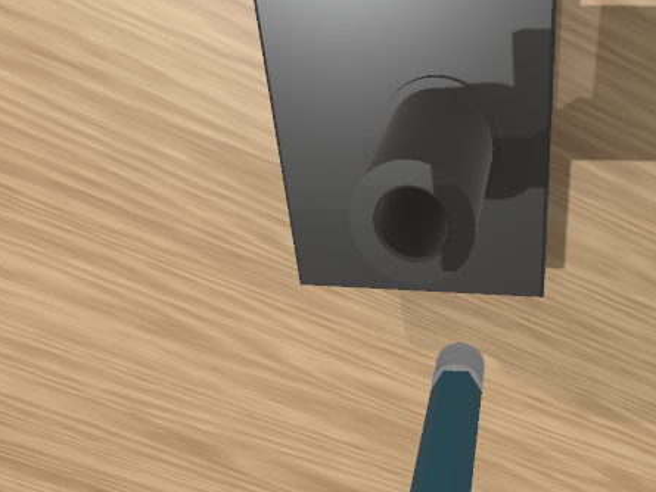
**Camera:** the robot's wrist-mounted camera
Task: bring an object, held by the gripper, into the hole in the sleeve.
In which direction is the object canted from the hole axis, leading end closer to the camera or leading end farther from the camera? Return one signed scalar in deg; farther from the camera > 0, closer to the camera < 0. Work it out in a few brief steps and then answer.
If it were straight, the object would be seen about 32° from end-on
It's seen about 27° from end-on
Its tail end leans 32 - 27 = 5° closer to the camera, so its leading end points farther from the camera
Answer: 5
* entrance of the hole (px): (412, 224)
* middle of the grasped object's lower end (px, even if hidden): (460, 362)
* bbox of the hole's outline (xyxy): [376, 188, 448, 259]
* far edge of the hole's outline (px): (405, 257)
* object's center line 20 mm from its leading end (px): (450, 428)
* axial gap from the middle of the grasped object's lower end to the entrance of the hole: 41.5 mm
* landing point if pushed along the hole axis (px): (483, 246)
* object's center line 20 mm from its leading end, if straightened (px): (446, 439)
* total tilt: 5°
